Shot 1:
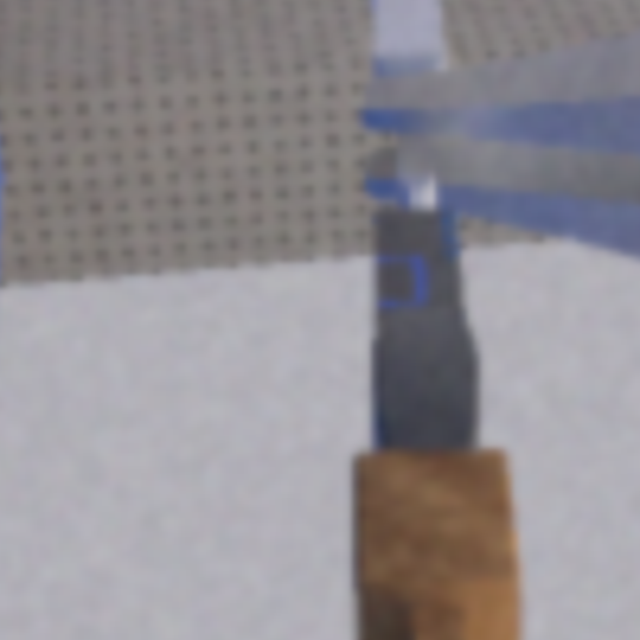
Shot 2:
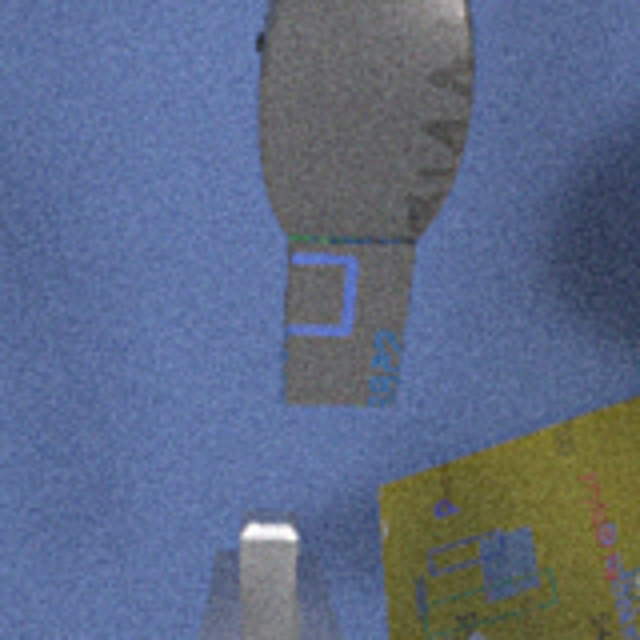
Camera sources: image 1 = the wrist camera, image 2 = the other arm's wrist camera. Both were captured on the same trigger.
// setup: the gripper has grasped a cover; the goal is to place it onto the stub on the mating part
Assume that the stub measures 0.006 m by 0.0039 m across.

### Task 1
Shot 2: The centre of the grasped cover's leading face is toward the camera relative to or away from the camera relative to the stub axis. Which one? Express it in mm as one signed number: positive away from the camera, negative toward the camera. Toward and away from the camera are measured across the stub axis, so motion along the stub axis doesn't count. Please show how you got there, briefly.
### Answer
Shot 2: leading end at [337, 378], stub at [269, 518]
Shot 1: leading end at [414, 251], stub at [417, 204]
Let g be the gap along the axis, d the offset away from shot 2's camera, and s the offset to the right in shot 2
s ≈ 5.9 mm
In shot 2 it looks 13.2 mm out along the axis: 0.66 g + 0.75 d - 0.03 s = 13.2
In shot 1 it looks -0.5 mm across the axis (right is positive): -0.99 d + 0.1 s = -0.5
Solving: g = 19.0 mm, d = 1.1 mm
Final answer: 1.1
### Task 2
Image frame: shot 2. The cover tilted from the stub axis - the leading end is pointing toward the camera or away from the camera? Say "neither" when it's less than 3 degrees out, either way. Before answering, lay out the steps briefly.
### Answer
Leading end at [337, 378]
30 mm back along its center line: [362, 80]
If it were straight, that would be at [362, 80]
The difference has a component of 0.0 px toward the camera
At about 6.29 px/mm, that's 0.0 / 6.29 = 0.0 mm
Its tail end leans asin(0.0 / 30) = 0° that way
Final answer: neither
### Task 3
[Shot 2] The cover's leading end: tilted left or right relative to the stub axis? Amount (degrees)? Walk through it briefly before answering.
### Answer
Leading end at [337, 378]
30 mm back along its center line: [362, 80]
If it were straight, that would be at [362, 80]
The difference has a component of 0.0 px right
At about 13.35 px/mm, that's 0.0 / 13.35 = 0.0 mm
Its tail end leans asin(0.0 / 30) = 0° that way
Final answer: 0 degrees
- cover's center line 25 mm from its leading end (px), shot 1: [423, 404]
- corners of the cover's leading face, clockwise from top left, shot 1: [372, 207], [456, 205], [455, 294], [374, 296]
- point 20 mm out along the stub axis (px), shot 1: [423, 308]
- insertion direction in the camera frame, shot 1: [-0.04, -0.66, 0.75]
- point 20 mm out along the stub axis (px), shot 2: [274, 374]
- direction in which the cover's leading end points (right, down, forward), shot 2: [0.01, 0.72, 0.69]
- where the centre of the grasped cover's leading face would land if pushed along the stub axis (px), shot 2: [326, 513]
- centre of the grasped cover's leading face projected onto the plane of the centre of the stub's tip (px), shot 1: [409, 155]
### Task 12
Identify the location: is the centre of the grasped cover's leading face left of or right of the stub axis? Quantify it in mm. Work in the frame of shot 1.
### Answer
0.6 mm left
